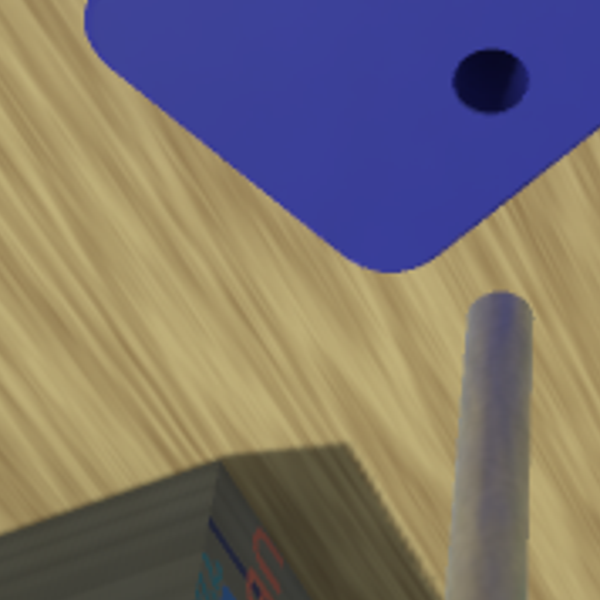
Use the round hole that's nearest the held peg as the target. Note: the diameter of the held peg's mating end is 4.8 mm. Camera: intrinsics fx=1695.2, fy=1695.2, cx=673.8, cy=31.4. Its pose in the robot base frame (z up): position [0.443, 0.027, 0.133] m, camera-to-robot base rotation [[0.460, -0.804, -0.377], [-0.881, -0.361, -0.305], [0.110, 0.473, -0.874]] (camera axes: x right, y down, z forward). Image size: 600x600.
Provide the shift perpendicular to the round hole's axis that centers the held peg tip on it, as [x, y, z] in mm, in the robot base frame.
[3.9, 2.0, 0.0]
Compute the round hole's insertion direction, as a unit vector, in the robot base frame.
[0.00, 0.00, -1.00]
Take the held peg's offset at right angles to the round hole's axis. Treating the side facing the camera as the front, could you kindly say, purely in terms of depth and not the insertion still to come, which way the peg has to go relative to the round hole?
Toward the front
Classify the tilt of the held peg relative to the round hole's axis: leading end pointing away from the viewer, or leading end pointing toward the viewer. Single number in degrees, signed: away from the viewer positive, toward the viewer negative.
0.4
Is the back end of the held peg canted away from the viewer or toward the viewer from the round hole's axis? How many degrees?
toward, 0.4°
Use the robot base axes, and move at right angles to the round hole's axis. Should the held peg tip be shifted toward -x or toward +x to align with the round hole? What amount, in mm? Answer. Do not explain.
+x, 3.9 mm
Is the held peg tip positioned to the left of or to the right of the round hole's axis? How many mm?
right, 0.1 mm
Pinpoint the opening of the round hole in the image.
[491, 82]
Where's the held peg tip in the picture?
[500, 318]
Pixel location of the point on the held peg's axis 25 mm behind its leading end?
[487, 576]
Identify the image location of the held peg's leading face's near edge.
[499, 291]
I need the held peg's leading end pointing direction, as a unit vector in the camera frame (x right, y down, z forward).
[-0.06, -0.47, 0.88]
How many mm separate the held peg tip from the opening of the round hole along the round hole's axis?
26.8 mm
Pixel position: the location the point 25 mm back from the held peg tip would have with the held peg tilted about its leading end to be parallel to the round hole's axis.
[508, 578]
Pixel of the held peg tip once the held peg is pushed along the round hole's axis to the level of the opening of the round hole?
[494, 126]
